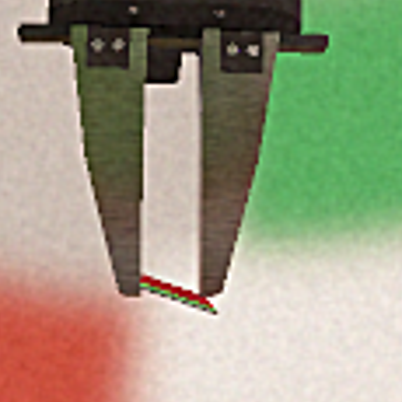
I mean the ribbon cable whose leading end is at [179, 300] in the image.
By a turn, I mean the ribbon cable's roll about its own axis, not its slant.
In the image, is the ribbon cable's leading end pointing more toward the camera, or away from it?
toward
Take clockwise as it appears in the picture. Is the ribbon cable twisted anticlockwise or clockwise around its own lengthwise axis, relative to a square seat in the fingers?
clockwise
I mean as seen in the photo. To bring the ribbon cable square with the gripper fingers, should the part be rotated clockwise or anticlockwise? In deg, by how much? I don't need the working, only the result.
anticlockwise, 19°
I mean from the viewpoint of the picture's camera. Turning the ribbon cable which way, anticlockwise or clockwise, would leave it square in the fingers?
anticlockwise
